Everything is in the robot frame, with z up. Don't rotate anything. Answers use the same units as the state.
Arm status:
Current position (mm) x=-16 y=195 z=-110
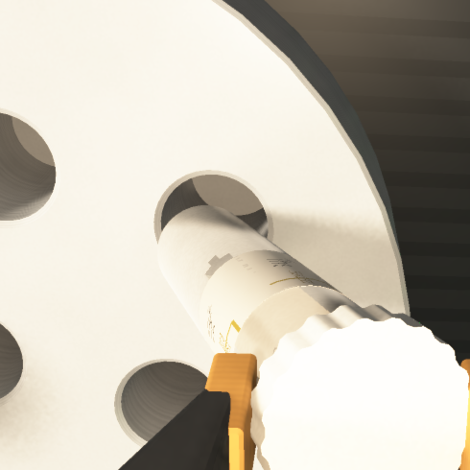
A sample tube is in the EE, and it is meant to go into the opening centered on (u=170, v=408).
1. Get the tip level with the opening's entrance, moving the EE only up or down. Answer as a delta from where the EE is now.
x=0 y=0 z=-4
